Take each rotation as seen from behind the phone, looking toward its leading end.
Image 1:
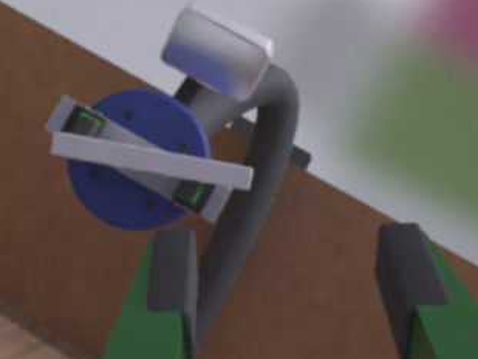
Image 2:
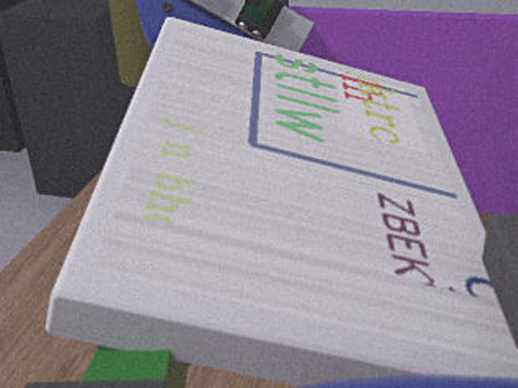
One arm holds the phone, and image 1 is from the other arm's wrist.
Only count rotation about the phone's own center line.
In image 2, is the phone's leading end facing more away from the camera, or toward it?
Away

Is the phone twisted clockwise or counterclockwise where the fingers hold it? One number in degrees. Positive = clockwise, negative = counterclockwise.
19

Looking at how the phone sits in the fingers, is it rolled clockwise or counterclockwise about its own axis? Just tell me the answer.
Clockwise
